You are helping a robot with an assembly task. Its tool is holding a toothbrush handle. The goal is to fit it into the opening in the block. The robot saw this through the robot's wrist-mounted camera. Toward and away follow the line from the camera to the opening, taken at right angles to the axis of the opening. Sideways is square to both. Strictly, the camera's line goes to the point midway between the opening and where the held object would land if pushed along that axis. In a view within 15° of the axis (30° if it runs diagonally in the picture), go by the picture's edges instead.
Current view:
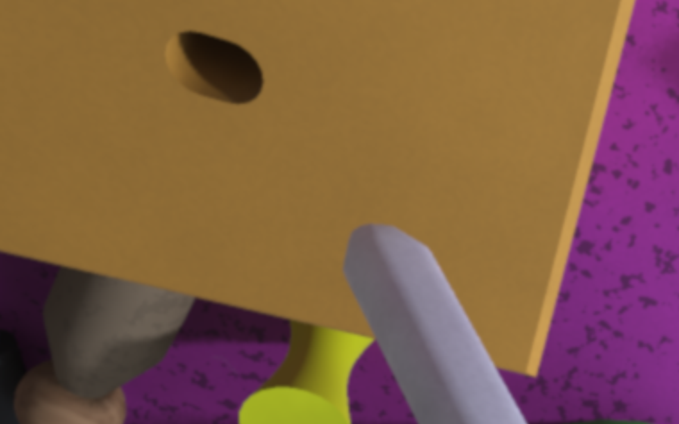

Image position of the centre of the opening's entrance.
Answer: (214, 68)

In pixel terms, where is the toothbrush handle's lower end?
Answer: (375, 240)

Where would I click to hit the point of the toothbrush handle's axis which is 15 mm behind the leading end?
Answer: (427, 337)

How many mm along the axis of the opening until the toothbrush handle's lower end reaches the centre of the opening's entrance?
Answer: 26.9 mm

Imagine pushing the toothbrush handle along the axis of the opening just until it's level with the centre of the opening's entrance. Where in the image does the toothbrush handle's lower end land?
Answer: (416, 117)

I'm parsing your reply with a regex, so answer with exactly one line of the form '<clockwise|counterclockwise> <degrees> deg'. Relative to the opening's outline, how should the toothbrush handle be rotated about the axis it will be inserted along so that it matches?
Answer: counterclockwise 7.3 deg

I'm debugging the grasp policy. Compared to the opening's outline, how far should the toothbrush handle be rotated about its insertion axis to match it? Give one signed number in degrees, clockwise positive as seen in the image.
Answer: -7.3°

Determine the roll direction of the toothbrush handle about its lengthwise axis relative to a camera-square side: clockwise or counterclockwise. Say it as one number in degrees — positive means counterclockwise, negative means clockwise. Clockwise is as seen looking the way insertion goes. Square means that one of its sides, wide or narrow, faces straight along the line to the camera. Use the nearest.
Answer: -35.3

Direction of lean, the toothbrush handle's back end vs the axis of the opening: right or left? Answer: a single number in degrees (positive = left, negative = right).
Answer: -27.7

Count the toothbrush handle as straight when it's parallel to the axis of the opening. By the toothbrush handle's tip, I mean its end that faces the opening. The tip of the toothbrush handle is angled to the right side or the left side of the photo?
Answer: It is angled to the left side.

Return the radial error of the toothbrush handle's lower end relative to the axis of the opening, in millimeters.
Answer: 22.1
